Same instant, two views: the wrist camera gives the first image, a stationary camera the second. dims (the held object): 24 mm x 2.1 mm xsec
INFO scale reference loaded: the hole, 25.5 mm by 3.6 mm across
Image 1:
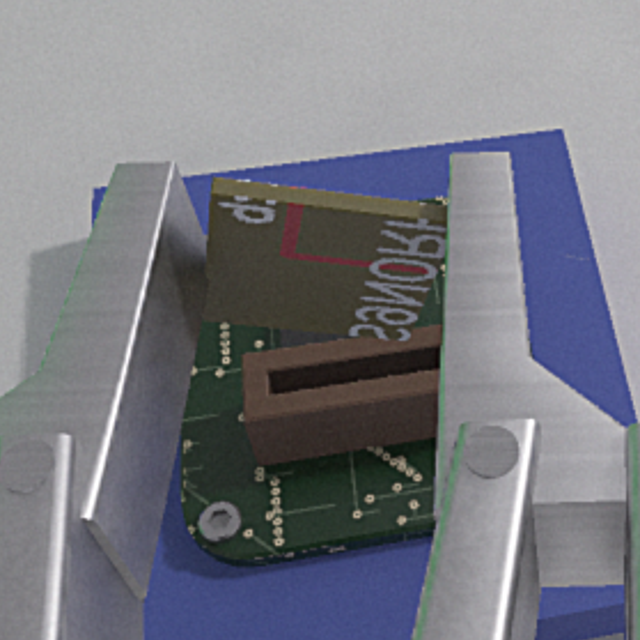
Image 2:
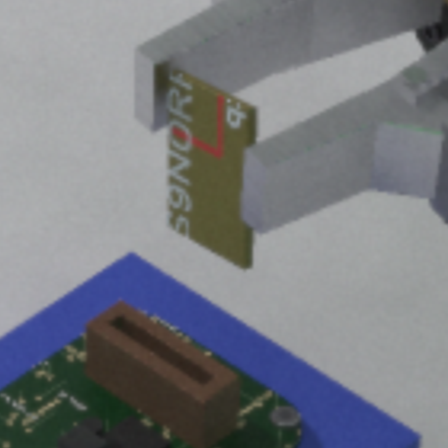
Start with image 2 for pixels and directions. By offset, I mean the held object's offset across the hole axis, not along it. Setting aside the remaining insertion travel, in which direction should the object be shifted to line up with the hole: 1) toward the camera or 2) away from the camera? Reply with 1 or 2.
1
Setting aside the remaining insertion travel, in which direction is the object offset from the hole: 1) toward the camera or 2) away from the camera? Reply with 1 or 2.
2
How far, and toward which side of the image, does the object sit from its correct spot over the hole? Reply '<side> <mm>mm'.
right 8.4mm
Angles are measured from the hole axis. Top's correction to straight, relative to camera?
15° toward the camera.
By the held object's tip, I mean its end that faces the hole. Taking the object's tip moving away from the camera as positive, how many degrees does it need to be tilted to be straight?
15°
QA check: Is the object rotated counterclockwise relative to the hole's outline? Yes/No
No
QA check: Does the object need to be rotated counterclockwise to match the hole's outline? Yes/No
Yes
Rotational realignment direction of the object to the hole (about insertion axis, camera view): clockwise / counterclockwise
counterclockwise
